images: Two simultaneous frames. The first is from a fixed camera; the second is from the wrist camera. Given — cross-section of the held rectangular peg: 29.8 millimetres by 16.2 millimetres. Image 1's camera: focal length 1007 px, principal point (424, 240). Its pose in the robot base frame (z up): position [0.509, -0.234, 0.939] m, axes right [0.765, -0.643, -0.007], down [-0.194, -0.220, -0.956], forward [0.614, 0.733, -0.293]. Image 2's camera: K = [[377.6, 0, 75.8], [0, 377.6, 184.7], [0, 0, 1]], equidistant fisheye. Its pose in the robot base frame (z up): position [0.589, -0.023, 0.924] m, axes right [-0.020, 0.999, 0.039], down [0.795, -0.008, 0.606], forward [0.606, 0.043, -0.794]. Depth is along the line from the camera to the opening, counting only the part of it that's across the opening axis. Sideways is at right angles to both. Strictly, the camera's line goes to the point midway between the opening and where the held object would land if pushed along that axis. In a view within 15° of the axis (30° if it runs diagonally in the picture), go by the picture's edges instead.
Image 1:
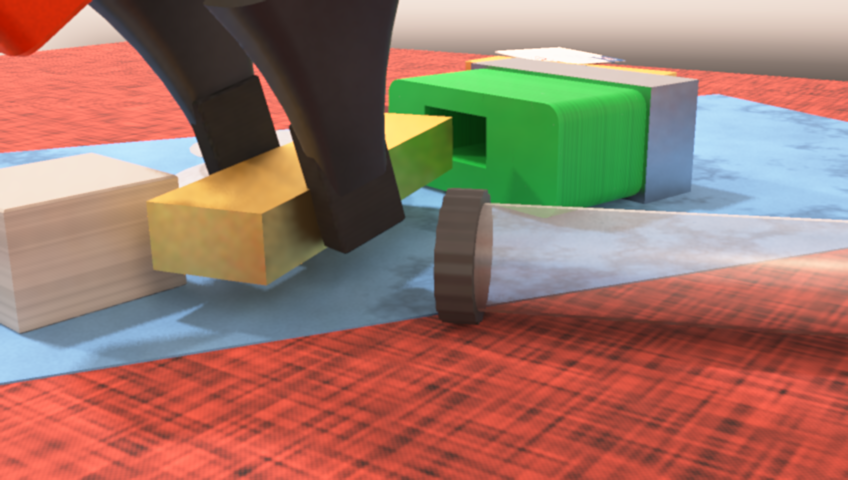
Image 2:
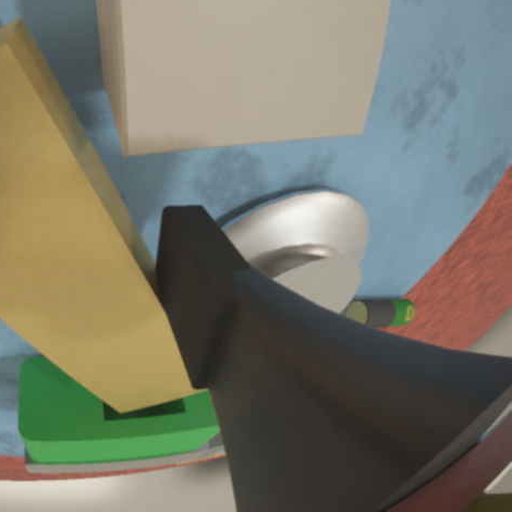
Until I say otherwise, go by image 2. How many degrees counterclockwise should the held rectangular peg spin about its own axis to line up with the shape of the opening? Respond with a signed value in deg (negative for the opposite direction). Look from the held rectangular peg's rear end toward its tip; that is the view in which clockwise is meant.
0

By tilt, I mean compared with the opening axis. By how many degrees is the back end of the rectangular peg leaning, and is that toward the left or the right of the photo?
23°, toward the left.

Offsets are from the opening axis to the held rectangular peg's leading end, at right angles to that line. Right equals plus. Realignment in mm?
-2.7 mm

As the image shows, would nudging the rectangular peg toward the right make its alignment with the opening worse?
Yes
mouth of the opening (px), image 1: (454, 136)
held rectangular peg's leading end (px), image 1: (408, 139)
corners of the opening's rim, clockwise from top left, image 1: (424, 105), (486, 117), (486, 168), (425, 153)
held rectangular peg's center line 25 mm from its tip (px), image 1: (374, 157)
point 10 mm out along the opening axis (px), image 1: (431, 140)
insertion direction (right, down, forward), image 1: [0.77, -0.19, 0.61]
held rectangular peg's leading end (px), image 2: (160, 380)
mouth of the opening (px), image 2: (143, 397)
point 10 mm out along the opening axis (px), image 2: (148, 387)
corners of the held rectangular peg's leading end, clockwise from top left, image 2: (116, 371), (197, 346), (208, 389), (120, 412)
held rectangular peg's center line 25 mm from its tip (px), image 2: (135, 352)
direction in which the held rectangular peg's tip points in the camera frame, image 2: [0.44, 0.71, 0.54]
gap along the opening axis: 17.1 mm
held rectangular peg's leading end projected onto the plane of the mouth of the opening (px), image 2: (150, 398)
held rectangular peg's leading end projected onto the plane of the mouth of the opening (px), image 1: (448, 132)
